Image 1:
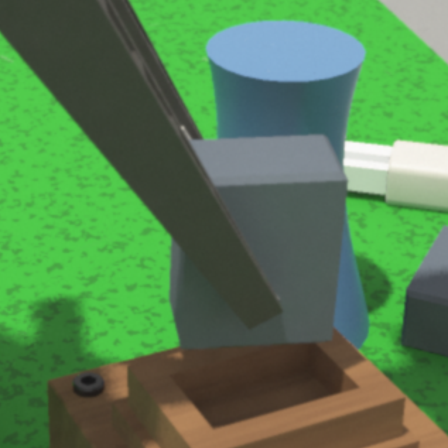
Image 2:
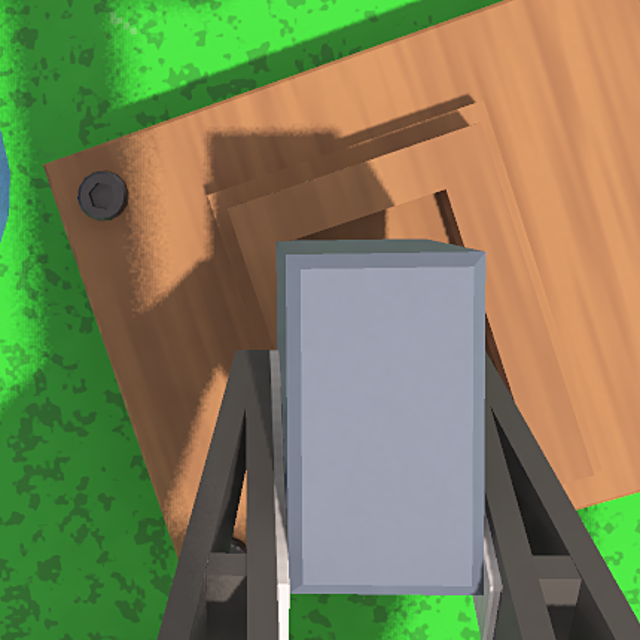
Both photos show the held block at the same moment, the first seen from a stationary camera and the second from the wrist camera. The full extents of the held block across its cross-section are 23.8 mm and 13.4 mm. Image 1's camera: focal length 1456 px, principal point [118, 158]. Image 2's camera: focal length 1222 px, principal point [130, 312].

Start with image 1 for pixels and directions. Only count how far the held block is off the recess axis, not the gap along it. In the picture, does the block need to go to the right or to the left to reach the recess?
It needs to go to the right.
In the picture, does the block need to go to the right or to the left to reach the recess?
It needs to go to the right.
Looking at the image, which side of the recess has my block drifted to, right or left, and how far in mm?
Left, 2.8 mm
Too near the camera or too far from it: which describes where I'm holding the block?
Too far from it.
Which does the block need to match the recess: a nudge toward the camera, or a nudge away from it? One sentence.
It needs a nudge toward the camera.
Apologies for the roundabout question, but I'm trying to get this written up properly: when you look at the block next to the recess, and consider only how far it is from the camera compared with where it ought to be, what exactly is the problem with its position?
It's too far from the camera
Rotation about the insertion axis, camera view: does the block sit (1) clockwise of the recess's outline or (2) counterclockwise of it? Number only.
1
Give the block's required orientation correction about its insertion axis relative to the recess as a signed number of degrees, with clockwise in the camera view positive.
-18°
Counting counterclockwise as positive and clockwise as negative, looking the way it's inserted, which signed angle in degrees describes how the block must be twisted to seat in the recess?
18°
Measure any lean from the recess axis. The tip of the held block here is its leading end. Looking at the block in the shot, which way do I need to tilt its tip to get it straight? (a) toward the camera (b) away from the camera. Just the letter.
a
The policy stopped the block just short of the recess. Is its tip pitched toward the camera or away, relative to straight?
Its tip is pitched away from the camera.
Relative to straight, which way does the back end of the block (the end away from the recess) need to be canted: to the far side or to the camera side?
Far side
